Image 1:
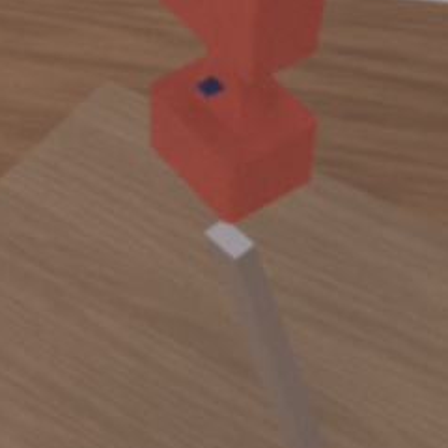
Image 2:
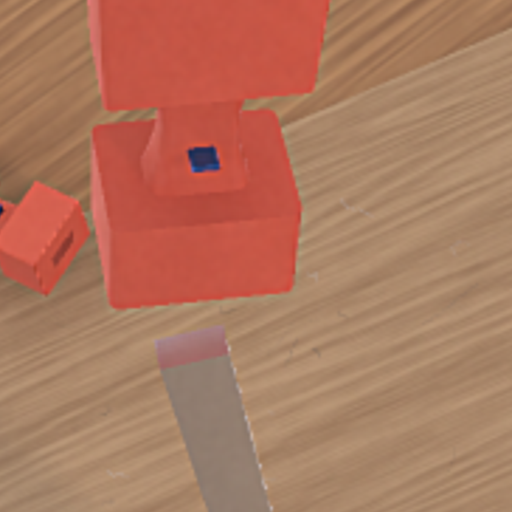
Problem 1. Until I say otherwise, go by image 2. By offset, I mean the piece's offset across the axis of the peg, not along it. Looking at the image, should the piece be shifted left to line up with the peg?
Yes
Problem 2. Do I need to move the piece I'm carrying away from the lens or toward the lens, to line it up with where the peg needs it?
I need to move it toward the lens.
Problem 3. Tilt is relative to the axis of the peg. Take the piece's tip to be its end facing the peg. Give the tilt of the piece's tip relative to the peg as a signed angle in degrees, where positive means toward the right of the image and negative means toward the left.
-12°
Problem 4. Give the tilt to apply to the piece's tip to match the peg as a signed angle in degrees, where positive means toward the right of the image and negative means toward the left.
+12°
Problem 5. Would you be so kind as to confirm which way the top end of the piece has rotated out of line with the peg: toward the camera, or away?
Away
